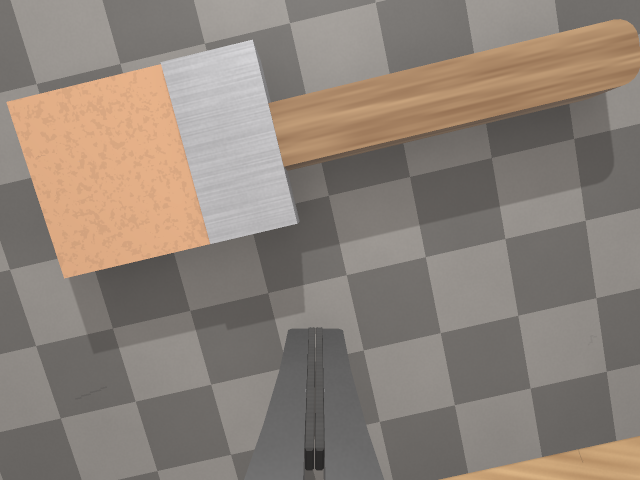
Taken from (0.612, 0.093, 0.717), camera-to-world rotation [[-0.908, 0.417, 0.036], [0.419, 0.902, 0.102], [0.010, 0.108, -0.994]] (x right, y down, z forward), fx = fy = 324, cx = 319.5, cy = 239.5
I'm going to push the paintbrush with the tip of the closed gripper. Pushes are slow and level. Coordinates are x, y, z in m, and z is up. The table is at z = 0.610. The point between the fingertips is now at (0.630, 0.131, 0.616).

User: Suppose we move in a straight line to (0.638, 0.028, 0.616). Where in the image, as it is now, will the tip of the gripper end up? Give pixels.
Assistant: (139, 39)

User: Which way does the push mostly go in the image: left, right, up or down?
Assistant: up

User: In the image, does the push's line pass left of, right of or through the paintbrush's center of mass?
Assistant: Left of it

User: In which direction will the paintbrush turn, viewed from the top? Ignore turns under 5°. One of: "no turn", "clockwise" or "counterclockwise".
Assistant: clockwise

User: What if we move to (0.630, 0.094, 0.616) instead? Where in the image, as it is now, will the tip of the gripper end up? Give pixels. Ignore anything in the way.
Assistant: (265, 233)
